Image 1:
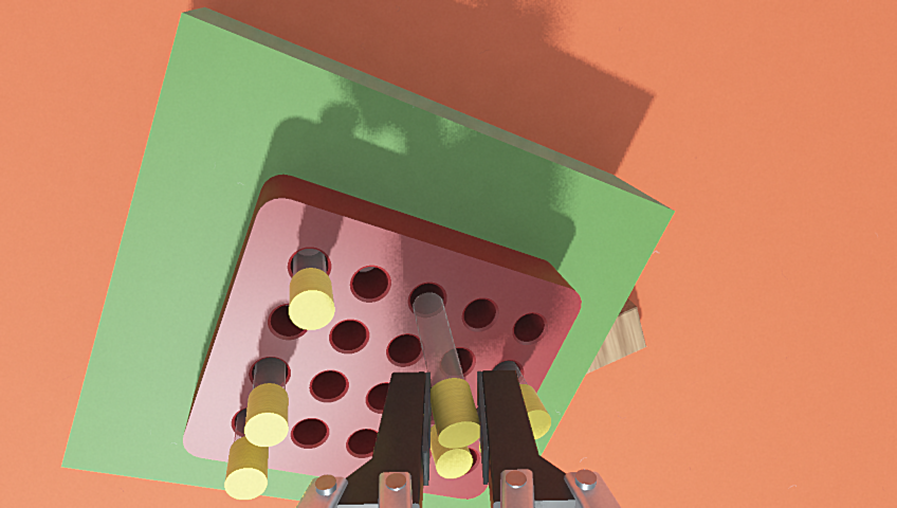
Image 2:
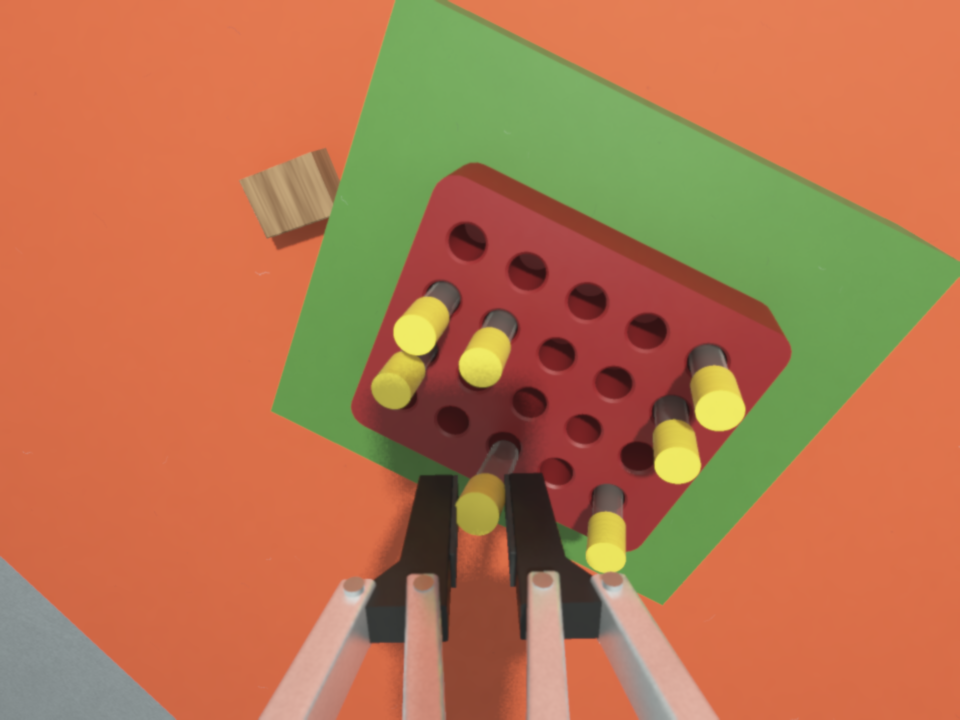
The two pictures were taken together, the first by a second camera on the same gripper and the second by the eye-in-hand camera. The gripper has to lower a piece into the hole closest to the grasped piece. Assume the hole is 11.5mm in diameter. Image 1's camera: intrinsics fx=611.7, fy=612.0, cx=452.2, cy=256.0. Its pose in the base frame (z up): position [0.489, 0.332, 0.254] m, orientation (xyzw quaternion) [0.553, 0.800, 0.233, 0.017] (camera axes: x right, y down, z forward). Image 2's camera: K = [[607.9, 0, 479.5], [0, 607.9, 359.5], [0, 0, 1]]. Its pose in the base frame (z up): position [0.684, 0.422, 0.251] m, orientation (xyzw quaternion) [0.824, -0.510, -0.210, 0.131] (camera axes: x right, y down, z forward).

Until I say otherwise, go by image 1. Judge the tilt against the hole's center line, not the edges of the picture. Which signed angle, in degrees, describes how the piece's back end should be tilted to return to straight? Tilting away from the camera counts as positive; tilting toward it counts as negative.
-15°
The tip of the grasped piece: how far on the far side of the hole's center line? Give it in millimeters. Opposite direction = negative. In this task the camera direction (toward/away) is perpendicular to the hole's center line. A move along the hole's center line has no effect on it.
-1
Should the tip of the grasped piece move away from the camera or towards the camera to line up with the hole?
Away
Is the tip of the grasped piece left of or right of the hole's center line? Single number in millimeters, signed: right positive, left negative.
0
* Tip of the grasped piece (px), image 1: [427, 302]
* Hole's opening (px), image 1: [427, 300]
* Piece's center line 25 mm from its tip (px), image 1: [441, 361]
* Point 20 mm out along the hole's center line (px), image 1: [440, 330]
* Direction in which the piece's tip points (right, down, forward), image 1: [-0.20, -0.64, 0.74]
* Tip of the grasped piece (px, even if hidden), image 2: [504, 453]
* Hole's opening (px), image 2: [504, 447]
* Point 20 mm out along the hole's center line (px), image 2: [493, 482]
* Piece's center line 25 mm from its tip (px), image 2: [492, 479]
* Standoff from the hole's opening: 3 mm
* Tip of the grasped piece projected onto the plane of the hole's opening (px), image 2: [505, 449]
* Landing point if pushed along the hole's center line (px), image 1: [425, 298]
